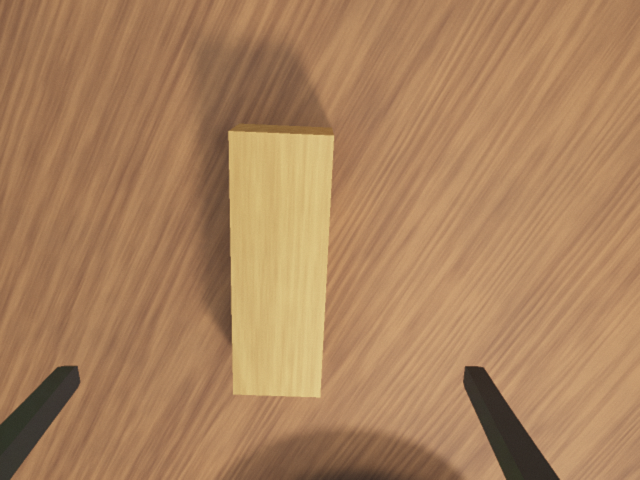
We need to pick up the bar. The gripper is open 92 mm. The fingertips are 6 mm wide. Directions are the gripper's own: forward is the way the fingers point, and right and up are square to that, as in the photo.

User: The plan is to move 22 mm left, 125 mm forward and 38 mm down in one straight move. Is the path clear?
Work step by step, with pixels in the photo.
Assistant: Path of the gripper's tip: [272, 374] to [251, 293]
Height above the table: 132 mm to 7 mm
Nothing is in the way.
Answer: Yes

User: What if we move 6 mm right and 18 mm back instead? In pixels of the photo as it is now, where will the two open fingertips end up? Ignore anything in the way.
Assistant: [65, 425] and [515, 425]

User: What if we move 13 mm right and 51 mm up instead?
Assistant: [102, 161] and [551, 163]

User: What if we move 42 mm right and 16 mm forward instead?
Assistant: [263, 338] and [602, 339]

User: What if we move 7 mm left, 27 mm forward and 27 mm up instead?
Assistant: [81, 228] and [418, 229]

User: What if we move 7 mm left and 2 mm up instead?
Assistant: [50, 367] and [437, 367]
